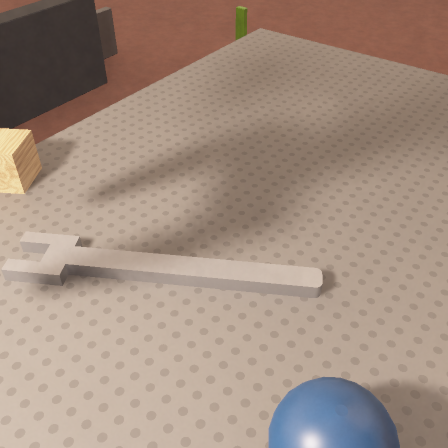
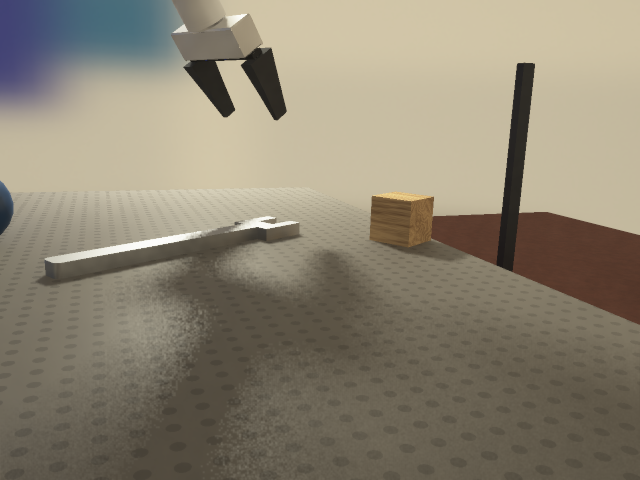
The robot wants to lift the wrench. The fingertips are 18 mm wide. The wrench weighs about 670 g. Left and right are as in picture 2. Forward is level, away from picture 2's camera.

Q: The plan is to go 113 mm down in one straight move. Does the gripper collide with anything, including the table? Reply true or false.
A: false
